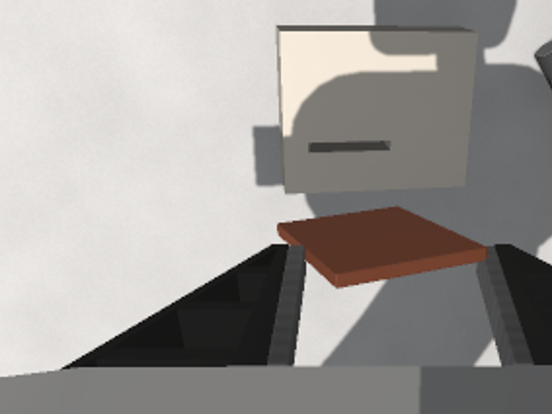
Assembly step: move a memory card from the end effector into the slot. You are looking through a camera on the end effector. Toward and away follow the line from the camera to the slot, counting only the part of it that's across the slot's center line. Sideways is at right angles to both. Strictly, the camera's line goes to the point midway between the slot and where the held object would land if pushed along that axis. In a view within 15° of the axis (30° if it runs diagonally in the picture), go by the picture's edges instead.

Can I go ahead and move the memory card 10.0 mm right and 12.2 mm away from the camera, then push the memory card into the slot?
Not yet. Swing the memory card's tail end 14 deg left and 3 deg away from the camera, pivoting on its leading end. Then make that move, and push it straight in.
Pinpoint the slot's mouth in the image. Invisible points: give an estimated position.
(350, 146)
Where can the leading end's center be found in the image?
(339, 219)
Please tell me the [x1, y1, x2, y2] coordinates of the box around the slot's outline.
[309, 141, 391, 152]
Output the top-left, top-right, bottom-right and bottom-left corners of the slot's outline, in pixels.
(309, 143), (391, 141), (390, 150), (309, 152)
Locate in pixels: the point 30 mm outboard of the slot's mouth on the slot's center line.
(369, 178)
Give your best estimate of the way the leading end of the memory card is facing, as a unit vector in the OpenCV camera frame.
[-0.39, -0.25, 0.89]
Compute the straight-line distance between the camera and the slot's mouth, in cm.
19.1 cm
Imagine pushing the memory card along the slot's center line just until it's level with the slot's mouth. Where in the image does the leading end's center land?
(301, 126)
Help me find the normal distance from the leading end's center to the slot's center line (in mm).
15.8 mm
